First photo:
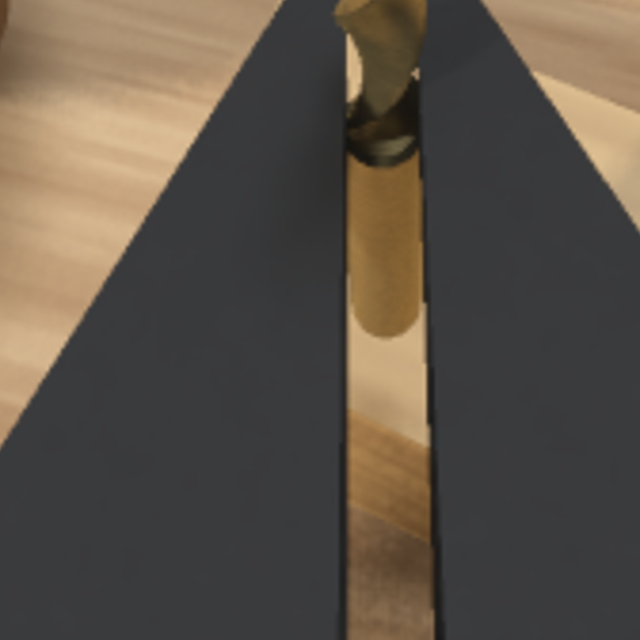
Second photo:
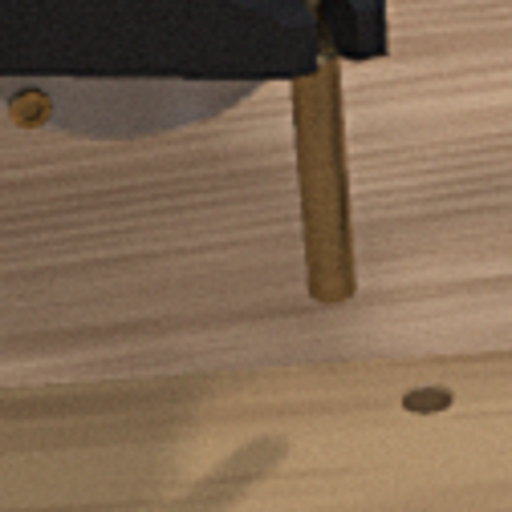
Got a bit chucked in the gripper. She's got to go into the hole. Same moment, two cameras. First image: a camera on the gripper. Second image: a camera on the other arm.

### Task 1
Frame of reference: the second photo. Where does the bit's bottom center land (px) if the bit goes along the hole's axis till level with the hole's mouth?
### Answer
(339, 382)
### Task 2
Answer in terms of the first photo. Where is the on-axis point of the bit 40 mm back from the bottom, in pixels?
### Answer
(379, 9)
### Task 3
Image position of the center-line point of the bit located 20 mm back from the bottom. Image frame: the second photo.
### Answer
(318, 117)
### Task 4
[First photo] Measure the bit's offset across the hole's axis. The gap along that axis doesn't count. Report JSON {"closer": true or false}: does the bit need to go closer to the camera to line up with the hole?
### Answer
{"closer": false}
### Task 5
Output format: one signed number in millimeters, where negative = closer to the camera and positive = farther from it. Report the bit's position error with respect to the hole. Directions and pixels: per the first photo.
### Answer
-8
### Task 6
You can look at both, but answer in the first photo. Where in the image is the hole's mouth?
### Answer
(307, 261)
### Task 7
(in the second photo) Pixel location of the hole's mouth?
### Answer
(426, 397)
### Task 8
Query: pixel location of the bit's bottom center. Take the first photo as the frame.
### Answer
(386, 303)
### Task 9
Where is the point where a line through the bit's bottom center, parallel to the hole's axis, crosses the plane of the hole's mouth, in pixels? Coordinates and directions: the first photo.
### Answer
(387, 361)
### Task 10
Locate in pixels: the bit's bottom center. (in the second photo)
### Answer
(332, 294)
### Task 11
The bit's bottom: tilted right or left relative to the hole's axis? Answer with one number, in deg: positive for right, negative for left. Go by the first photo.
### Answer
0
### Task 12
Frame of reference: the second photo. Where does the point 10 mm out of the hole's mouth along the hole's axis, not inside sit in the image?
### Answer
(422, 315)
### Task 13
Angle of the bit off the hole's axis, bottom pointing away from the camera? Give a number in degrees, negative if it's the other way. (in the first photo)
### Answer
1
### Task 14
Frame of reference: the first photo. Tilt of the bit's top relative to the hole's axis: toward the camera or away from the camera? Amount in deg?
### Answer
Toward, 1°
